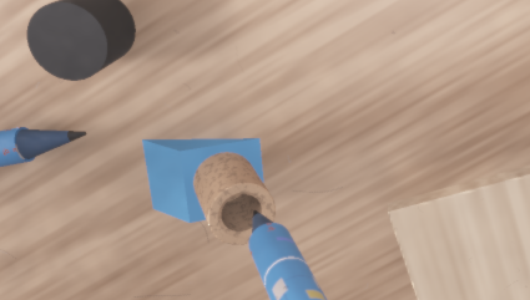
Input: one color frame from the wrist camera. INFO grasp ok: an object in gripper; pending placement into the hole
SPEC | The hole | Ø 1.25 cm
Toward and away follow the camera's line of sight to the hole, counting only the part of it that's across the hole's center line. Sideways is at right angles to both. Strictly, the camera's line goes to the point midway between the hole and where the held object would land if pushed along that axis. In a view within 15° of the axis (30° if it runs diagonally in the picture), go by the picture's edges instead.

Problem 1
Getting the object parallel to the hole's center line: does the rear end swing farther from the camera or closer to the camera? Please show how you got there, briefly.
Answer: Leading end at x=255, y=211
50 mm back along its center line: x=296, y=295
If it were straight, that would be at x=303, y=296
The difference has a component of 4.6 px closer to the camera
At about 3.37 px/mm, that's 4.6 / 3.37 = 1.4 mm
Its rear end leans asin(1.4 / 50) = 2° that way, so its leading end points farther from the camera
So: farther

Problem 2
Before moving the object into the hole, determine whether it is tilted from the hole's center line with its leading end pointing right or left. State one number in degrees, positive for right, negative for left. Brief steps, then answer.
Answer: Leading end at x=255, y=211
50 mm back along its center line: x=296, y=295
If it were straight, that would be at x=303, y=296
The difference has a component of 5.8 px left
At about 4.25 px/mm, that's 5.8 / 4.25 = 1.4 mm
Its rear end leans asin(1.4 / 50) = 2° that way, so its leading end points right
So: 2

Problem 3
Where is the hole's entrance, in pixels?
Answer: x=242, y=214

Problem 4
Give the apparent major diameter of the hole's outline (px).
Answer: 42

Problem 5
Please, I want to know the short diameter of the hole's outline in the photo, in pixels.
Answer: 36

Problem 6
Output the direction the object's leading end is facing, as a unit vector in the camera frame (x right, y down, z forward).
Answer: [-0.37, -0.31, 0.87]

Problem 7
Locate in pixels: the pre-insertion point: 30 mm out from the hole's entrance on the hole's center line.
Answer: x=267, y=261

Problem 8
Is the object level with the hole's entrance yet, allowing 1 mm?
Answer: yes

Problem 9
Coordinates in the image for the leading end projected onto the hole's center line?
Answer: x=242, y=215

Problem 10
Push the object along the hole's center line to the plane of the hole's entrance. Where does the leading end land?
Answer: x=254, y=211
